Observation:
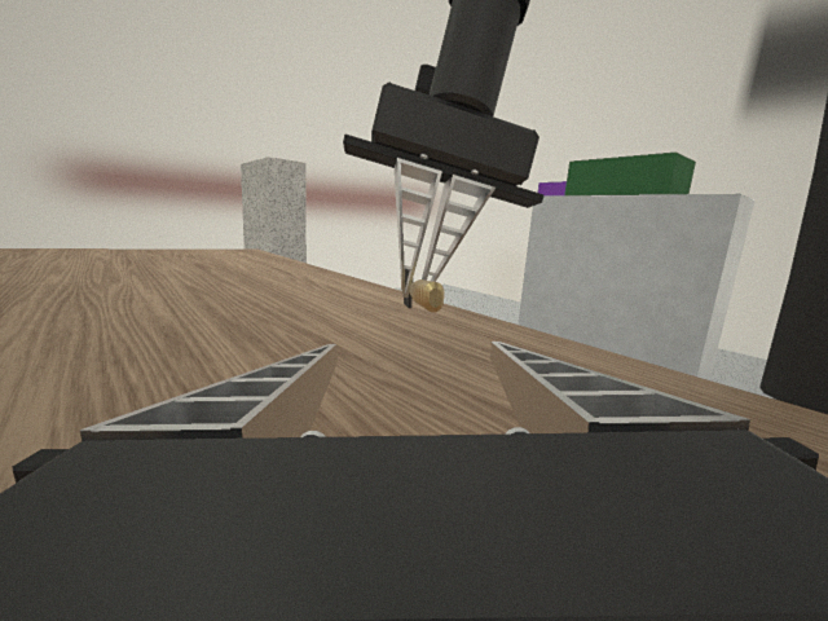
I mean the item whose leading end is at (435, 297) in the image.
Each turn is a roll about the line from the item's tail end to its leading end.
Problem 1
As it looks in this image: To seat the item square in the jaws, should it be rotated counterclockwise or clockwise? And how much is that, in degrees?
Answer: clockwise, 11.9°

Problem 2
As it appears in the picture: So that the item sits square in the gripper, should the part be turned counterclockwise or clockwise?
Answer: clockwise

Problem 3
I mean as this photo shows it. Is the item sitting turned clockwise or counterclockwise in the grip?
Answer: counterclockwise

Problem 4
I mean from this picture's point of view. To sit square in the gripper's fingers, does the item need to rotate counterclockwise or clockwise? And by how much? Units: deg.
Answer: clockwise, 11.9°
